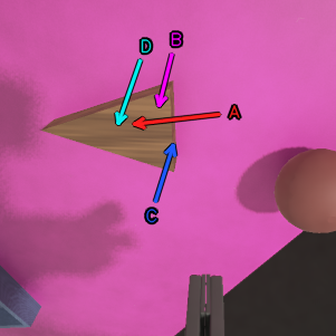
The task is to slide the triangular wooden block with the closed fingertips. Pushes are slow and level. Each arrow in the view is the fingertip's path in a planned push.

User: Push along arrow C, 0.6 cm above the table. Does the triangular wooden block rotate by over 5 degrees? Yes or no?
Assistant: Yes
